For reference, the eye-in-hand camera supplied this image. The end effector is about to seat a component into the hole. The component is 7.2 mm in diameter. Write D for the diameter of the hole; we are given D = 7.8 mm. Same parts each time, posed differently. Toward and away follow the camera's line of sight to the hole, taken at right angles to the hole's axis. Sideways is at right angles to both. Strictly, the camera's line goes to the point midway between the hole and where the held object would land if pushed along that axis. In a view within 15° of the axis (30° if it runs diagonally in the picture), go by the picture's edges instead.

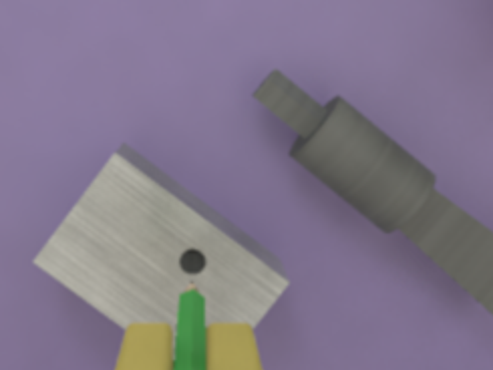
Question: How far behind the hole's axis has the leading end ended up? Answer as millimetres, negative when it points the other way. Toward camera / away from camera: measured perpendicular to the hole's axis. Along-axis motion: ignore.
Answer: 0
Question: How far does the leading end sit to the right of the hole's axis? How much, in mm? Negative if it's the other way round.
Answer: 0
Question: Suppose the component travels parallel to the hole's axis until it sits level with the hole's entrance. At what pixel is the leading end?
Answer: (192, 261)

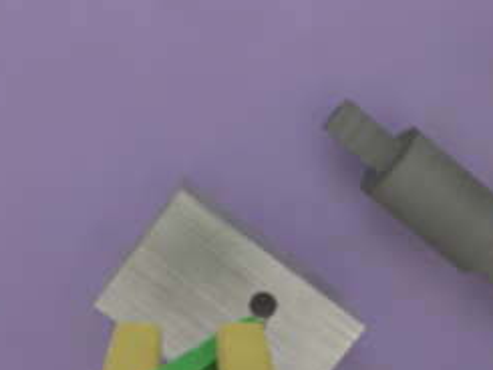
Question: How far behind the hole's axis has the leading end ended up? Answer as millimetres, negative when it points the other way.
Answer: 0
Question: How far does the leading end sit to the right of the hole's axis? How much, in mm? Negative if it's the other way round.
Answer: 0
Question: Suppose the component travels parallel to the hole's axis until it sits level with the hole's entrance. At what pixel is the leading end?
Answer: (263, 305)

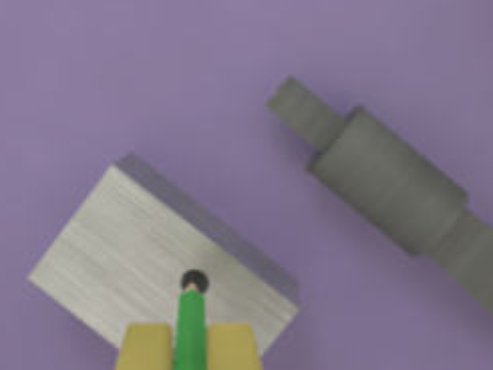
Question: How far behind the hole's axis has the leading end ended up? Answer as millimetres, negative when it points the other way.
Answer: -1
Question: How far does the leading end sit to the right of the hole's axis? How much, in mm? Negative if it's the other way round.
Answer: -1
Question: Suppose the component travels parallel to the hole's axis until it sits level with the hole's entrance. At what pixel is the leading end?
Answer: (194, 277)

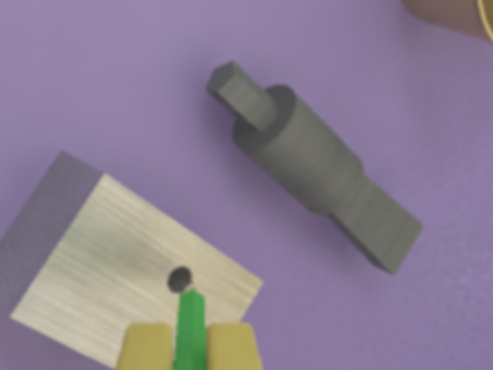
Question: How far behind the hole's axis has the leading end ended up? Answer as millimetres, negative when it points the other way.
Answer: 1
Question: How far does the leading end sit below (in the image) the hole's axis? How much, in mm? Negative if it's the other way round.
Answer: -1
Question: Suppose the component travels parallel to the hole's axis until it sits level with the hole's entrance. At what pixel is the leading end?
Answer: (185, 278)

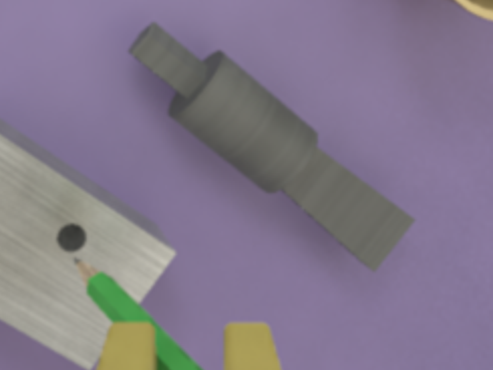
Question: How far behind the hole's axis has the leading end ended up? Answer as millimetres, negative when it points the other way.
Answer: 3
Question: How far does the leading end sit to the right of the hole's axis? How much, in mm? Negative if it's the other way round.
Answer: -1
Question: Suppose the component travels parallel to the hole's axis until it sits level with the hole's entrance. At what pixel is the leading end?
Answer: (71, 248)

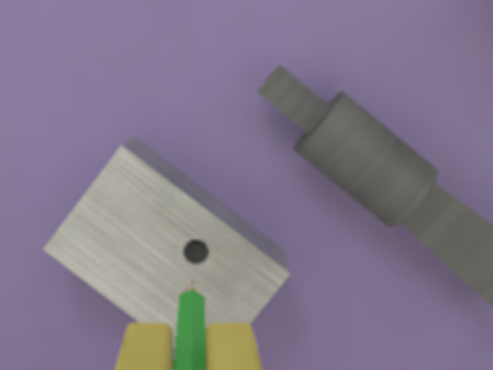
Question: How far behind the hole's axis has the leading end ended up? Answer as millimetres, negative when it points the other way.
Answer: 1
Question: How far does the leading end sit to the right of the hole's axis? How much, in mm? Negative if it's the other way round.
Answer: 1
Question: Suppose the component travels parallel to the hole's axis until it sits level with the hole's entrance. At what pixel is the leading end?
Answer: (198, 254)

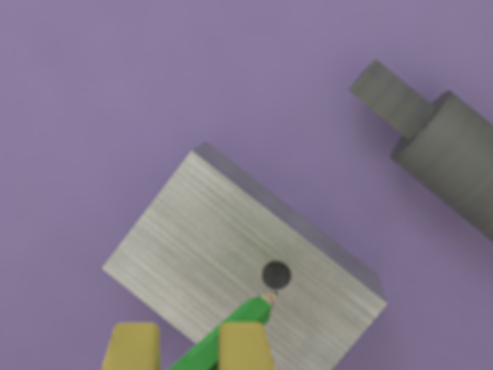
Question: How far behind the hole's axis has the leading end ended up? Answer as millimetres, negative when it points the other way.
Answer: 4
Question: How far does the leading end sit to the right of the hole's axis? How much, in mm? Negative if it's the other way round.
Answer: 1
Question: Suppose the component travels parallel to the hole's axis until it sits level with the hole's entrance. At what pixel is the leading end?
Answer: (276, 291)

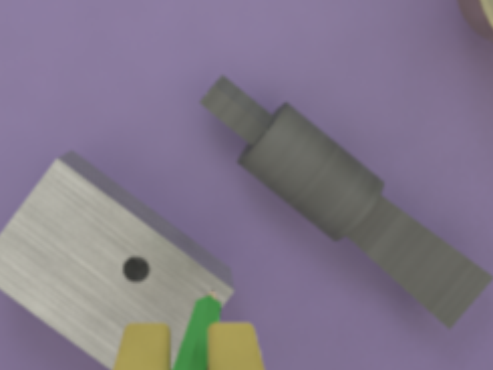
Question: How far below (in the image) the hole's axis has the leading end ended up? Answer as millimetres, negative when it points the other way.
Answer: 1
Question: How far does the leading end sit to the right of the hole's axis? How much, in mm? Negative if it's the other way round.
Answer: 22
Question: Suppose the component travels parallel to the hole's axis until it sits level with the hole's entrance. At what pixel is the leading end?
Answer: (212, 273)
